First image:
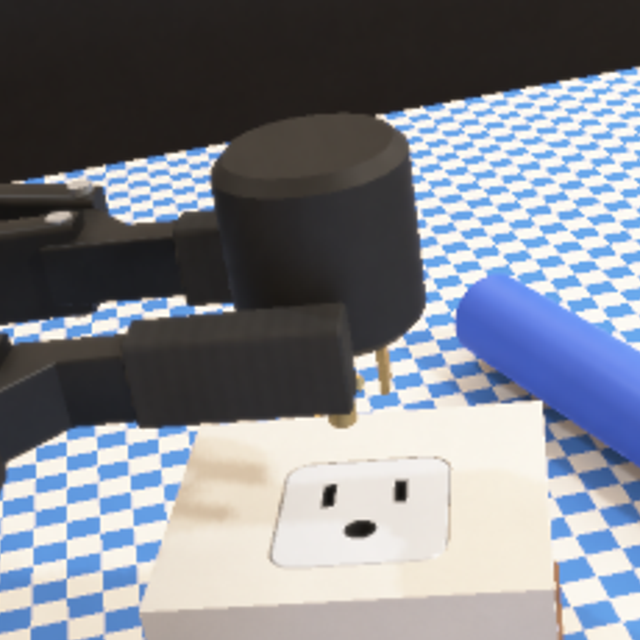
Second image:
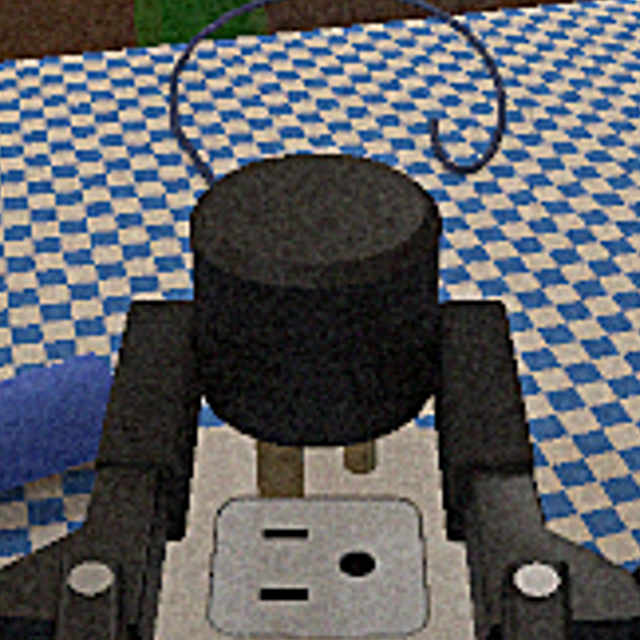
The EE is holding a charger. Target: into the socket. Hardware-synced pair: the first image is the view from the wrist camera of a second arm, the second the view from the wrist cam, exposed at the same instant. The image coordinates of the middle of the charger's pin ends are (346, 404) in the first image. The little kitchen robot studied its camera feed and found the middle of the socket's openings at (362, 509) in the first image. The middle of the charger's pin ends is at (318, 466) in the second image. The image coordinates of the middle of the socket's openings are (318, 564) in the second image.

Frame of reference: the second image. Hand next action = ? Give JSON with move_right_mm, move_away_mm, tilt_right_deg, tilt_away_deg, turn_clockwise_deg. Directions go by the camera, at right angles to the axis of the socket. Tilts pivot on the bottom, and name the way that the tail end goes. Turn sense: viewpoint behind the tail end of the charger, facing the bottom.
{"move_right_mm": -0.1, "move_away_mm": 0.0, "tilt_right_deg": 0, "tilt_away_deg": 0, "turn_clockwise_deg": 0}
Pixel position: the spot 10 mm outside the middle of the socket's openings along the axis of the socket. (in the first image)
(355, 460)
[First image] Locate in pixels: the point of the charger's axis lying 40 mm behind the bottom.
(311, 172)
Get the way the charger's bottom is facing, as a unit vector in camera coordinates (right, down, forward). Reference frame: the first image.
[0.13, 0.84, 0.53]
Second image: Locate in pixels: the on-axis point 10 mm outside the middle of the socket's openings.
(318, 519)
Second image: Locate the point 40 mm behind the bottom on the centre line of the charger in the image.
(315, 233)
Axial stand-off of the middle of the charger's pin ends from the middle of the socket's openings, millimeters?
21 mm
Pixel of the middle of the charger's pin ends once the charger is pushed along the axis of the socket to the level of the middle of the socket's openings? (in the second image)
(319, 564)
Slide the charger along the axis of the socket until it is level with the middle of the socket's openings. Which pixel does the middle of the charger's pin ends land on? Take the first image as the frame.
(362, 510)
